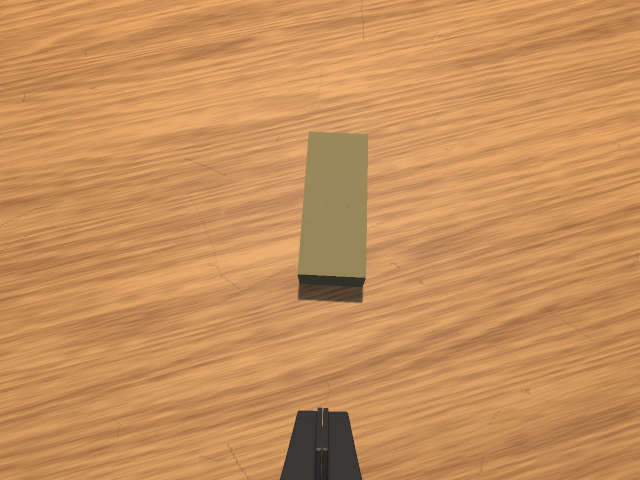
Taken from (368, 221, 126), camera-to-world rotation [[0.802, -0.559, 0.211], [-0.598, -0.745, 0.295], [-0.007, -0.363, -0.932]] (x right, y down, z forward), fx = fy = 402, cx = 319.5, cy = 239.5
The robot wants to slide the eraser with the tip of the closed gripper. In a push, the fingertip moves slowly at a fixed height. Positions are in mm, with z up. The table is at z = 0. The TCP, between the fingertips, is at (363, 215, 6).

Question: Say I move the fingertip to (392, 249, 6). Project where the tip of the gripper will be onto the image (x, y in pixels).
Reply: (331, 271)

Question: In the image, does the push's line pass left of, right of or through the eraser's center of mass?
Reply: Through it

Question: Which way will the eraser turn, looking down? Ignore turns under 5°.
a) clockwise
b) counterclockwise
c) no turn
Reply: c

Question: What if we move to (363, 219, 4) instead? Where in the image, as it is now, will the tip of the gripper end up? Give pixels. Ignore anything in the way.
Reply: (314, 414)

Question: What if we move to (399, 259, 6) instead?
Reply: (328, 234)

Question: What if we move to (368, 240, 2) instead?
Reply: (285, 343)
